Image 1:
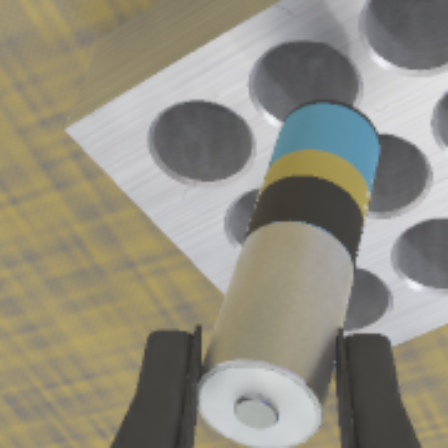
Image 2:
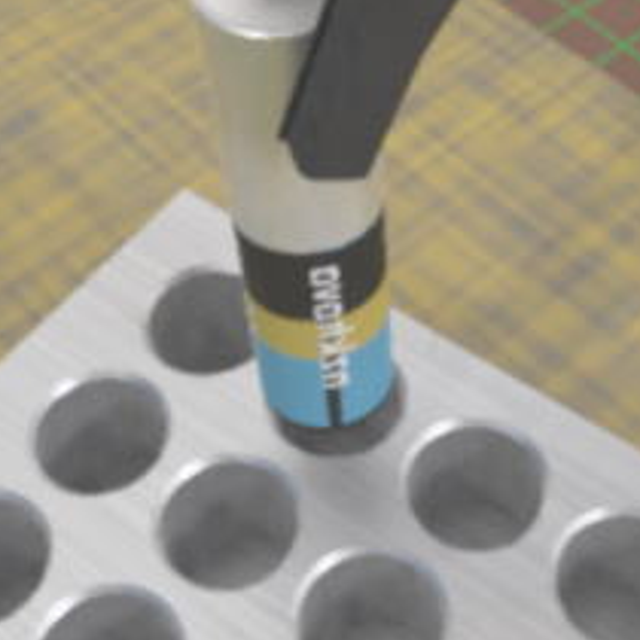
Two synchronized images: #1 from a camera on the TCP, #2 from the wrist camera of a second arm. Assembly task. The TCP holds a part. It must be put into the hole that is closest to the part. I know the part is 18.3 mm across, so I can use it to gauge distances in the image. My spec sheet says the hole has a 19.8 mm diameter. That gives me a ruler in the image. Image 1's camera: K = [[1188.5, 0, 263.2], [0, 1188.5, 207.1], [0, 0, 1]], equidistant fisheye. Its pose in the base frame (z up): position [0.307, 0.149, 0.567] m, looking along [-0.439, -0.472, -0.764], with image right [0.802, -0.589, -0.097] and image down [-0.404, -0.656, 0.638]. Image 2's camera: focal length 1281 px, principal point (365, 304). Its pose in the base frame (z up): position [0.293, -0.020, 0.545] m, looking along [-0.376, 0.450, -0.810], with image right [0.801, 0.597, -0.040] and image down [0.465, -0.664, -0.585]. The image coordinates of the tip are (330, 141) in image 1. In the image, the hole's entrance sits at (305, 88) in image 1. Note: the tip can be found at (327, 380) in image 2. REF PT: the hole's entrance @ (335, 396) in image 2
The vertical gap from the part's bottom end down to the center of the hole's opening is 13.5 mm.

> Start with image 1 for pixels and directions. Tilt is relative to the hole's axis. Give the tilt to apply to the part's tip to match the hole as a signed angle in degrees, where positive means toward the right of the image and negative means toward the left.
-6°

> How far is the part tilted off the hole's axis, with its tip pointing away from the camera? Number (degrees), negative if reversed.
1

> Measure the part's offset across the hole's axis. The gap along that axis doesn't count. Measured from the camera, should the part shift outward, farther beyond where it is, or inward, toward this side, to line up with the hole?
Inward

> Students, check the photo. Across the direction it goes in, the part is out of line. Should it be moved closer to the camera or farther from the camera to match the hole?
Closer

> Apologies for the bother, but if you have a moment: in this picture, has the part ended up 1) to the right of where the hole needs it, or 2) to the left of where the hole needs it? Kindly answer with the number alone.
1

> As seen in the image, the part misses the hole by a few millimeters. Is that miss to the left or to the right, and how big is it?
To the right, 5.5 mm
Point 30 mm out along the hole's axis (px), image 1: (293, 188)
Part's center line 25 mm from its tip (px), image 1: (306, 228)
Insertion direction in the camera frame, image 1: [0.10, -0.64, 0.76]
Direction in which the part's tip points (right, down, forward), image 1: [0.20, -0.61, 0.77]
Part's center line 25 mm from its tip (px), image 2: (312, 254)
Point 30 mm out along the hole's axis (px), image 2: (322, 275)
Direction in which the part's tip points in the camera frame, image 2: [0.05, 0.66, 0.75]
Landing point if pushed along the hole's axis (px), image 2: (333, 429)
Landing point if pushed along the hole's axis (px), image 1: (333, 98)
